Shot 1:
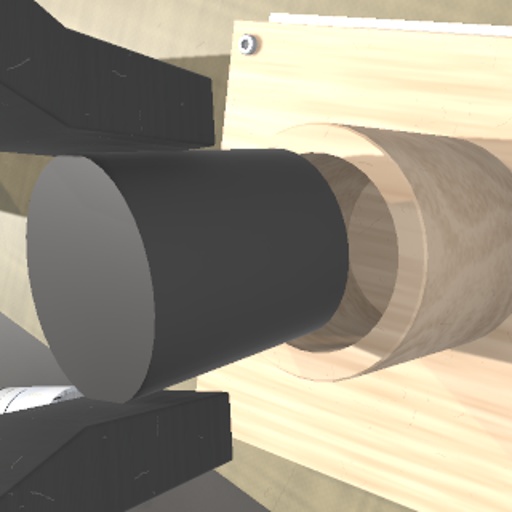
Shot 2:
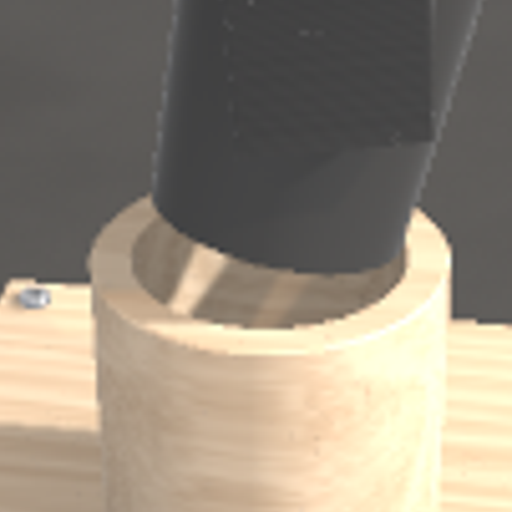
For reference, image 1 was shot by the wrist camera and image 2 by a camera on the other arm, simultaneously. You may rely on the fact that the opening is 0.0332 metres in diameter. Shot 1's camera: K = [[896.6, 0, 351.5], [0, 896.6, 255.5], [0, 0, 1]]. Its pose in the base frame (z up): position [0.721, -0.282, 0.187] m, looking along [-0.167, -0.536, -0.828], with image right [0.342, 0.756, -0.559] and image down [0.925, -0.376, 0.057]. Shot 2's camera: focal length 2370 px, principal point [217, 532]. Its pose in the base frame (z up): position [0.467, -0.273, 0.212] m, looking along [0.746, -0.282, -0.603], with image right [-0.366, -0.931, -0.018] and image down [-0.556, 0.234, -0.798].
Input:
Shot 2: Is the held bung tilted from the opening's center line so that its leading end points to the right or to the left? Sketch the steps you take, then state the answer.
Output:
Leading end at [277, 216]
10 mm back along its center line: [295, 137]
If it were straight, that would be at [277, 139]
The difference has a component of 18.2 px to the right
At about 8.74 px/mm, that's 18.2 / 8.74 = 2.1 mm
Its rear end leans asin(2.1 / 10) = 12° that way, so its leading end points to the left
Final answer: Left
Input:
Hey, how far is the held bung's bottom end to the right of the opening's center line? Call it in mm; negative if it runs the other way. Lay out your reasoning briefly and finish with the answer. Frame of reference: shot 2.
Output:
Leading end at [277, 216], opening at [269, 255]
Gap along the axis ≈ 6.4 mm
Pushed straight in, it lands at [277, 263]
Its miss has a component of 8.1 px to the right
Scale that way ≈ 8.42 px/mm
Offset = 8.1 / 8.42 = 1.0 mm
Final answer: +1.0
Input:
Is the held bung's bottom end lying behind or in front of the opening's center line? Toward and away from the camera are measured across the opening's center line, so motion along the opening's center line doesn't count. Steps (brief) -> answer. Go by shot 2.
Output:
Shot 2: leading end at [277, 216], opening at [269, 255]
Shot 1: leading end at [283, 242], opening at [312, 253]
Let g be the gap along the axis, d the offset away from shot 2's camera, and s the offset to the right in shot 2
s ≈ 1.0 mm
In shot 2 it looks 4.5 mm out along the axis: 0.86 g + 0.51 d = 4.5
In shot 1 it looks -2.1 mm across the axis (down is positive): 1.0 d - 0.08 s = -2.1
Solving: g = 6.4 mm, d = -2.0 mm
Final answer: In front
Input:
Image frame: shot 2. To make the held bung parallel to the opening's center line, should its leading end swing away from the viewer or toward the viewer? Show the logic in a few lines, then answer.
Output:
If it were straight, the held bung would be seen about 60° from end-on
It's seen about 67° from end-on
Its rear end leans 67 - 60 = 7° away from the viewer, so its leading end points toward the viewer
Final answer: Away
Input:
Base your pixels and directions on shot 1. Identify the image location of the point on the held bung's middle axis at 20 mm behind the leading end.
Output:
[177, 263]
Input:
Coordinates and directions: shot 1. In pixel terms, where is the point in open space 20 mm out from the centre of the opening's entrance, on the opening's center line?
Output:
[231, 260]
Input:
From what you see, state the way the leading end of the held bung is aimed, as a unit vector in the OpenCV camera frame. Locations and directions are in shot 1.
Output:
[0.71, -0.16, 0.68]
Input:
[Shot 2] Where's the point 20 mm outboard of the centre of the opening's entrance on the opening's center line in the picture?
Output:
[268, 102]
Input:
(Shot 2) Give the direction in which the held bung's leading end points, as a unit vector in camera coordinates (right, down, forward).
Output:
[-0.19, 0.84, 0.51]
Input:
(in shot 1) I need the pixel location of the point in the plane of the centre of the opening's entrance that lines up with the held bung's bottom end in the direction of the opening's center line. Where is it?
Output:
[307, 241]
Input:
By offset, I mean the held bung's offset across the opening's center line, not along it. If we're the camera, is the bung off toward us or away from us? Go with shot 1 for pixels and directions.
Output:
away from us
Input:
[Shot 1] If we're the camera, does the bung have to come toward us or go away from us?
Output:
toward us
